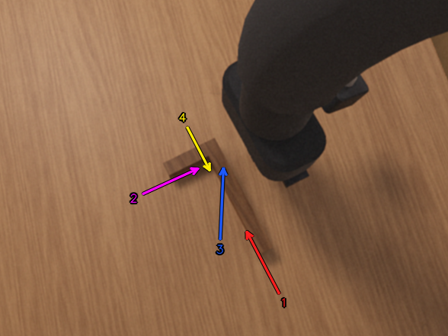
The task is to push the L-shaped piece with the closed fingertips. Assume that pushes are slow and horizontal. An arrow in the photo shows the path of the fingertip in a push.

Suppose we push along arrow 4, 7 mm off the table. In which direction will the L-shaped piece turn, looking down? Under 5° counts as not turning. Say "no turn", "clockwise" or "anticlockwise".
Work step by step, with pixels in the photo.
The push goes from [187, 127] to [209, 170].
In the photo, it goes mostly down.
The center of mass is at [222, 186].
The push's line passes through the center of mass.
Pushing down, through the center of mass, slides it with almost no turn.
Answer: no turn
